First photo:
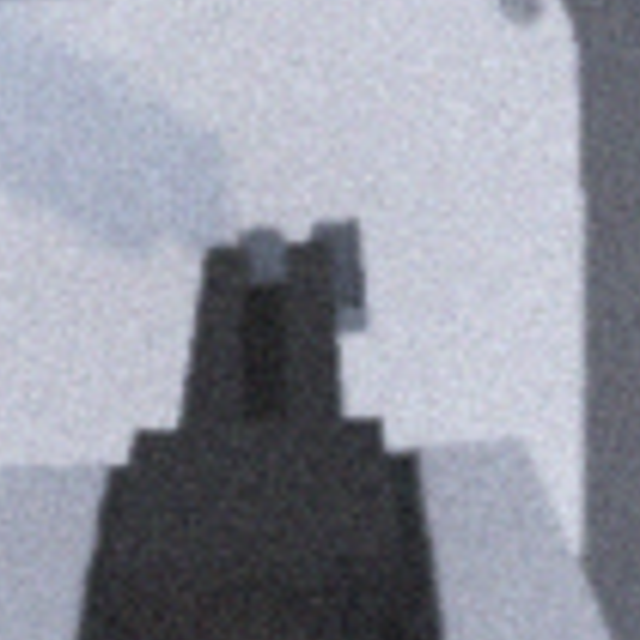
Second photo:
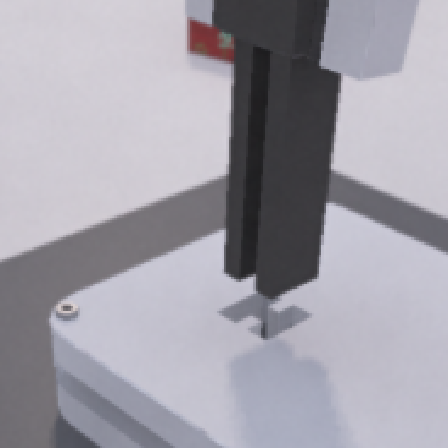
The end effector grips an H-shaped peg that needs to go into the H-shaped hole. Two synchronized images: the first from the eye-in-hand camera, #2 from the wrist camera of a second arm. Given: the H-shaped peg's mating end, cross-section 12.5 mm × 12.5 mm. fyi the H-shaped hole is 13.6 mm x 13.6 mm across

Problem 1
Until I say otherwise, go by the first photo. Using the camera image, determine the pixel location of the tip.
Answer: (272, 298)
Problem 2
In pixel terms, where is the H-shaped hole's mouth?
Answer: (302, 281)
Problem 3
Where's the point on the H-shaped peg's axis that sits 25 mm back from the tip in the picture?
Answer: (269, 411)
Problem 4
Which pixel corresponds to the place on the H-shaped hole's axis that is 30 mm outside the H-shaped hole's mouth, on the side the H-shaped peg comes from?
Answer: (306, 405)
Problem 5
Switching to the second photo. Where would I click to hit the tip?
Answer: (270, 277)
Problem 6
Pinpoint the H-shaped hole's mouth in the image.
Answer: (265, 313)
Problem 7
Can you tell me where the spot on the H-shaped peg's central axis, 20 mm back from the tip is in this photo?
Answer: (279, 173)
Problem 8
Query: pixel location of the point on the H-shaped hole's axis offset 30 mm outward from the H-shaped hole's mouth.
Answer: (275, 166)
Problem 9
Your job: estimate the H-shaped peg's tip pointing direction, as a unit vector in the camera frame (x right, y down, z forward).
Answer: [-0.05, 0.77, 0.64]
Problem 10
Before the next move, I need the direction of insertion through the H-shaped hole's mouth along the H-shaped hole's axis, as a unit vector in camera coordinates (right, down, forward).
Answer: [-0.05, 0.76, 0.65]
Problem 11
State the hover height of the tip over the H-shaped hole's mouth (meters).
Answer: 0.0104
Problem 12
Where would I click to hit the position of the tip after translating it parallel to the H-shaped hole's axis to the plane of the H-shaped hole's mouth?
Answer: (267, 324)
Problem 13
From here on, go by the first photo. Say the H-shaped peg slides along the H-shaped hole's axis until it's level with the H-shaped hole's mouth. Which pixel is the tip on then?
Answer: (272, 262)
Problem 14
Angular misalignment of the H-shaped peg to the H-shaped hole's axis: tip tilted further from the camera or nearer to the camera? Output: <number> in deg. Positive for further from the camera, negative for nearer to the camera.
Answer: -1
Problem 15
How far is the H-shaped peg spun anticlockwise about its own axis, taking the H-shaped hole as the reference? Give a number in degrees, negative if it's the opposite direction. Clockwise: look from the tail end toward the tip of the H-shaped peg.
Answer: -2
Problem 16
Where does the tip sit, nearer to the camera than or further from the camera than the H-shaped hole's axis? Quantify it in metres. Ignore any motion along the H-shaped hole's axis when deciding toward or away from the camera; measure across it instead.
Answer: 0.0023 m nearer
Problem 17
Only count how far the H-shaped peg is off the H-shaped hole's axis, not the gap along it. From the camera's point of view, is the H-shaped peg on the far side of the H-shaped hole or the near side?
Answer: The near side
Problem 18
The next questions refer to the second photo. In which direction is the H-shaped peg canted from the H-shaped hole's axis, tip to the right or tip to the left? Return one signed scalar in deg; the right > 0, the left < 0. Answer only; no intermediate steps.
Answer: 0
